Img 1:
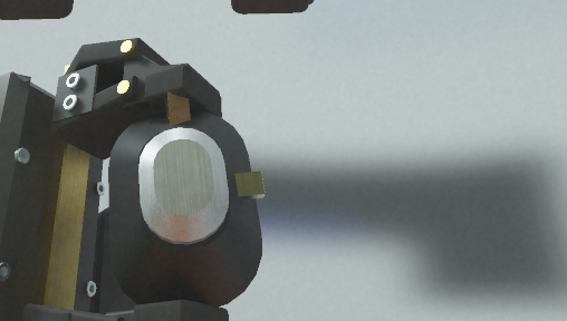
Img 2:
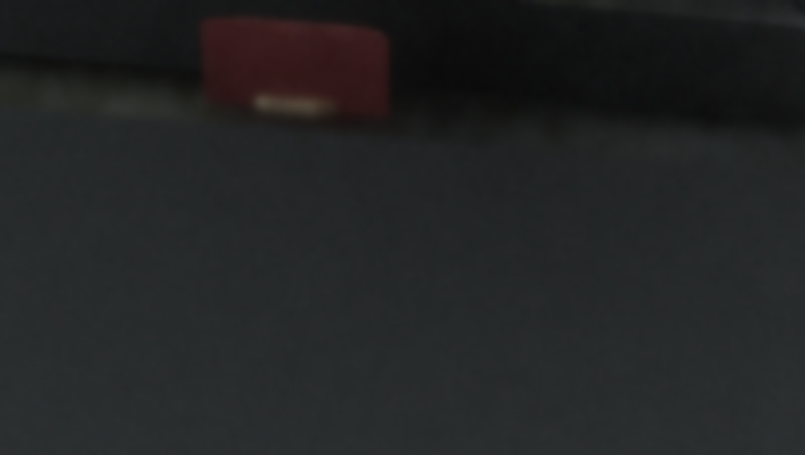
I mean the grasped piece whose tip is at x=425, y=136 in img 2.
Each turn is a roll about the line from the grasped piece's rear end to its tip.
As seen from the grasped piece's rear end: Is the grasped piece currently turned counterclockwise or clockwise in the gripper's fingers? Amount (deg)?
Clockwise, 6°

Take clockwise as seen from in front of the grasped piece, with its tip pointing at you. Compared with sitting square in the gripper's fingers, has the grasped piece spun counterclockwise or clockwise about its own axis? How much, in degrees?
Counterclockwise, 6°
